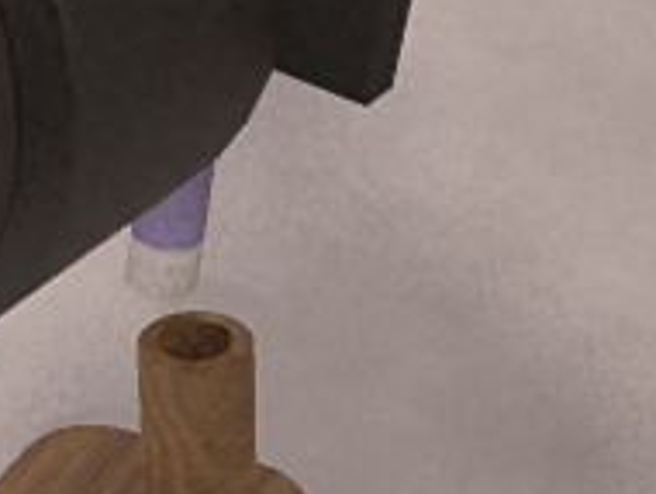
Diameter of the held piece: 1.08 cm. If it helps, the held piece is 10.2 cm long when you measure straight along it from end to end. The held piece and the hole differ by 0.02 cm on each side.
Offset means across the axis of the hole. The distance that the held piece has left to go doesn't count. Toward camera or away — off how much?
6.6 mm away from the camera.
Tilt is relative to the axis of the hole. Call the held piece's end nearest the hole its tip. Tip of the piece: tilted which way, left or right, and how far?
8° to the left
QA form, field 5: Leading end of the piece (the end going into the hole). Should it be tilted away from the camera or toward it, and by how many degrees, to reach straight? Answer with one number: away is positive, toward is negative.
-7°
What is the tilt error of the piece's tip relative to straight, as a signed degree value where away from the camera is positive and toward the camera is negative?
+7°
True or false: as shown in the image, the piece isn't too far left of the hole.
False
